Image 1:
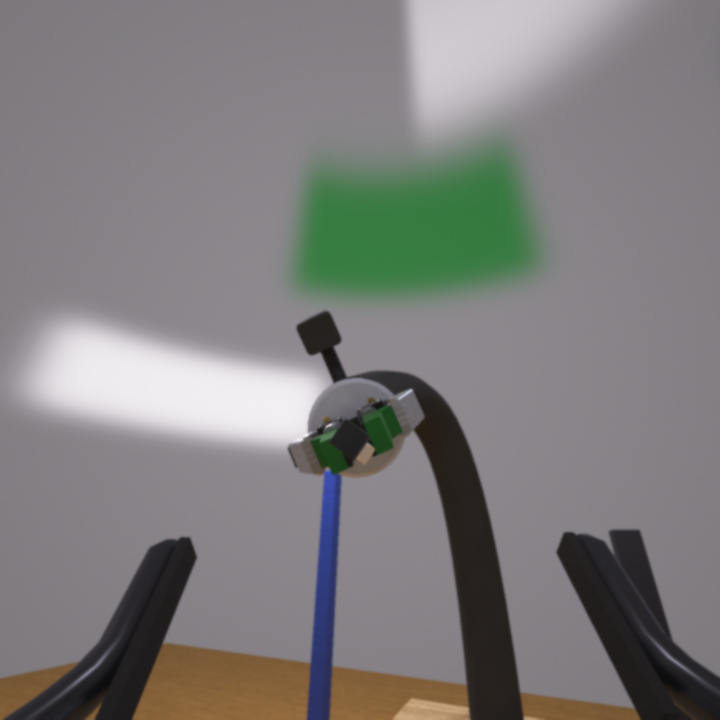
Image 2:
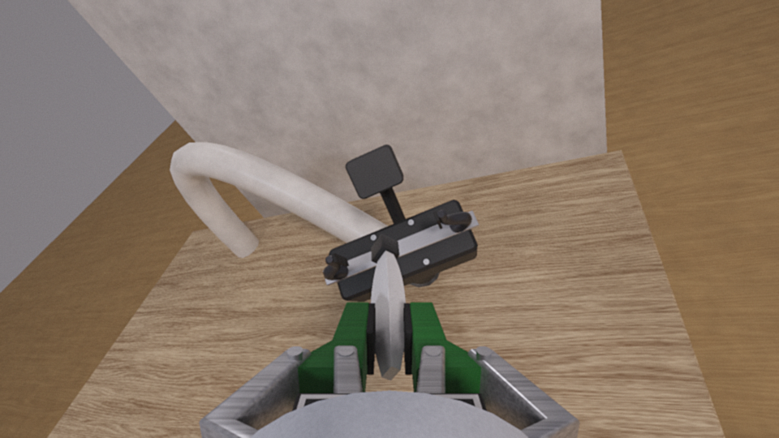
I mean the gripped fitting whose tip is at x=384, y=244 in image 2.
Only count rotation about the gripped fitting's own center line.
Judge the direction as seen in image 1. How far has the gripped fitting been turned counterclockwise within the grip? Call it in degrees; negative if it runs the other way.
31.6

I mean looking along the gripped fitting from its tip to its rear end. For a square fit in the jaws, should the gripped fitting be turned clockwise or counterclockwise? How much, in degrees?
clockwise, 31.6 degrees

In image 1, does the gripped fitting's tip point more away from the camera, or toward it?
toward

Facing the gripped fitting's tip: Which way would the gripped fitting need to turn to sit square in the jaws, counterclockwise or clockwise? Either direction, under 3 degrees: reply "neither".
clockwise
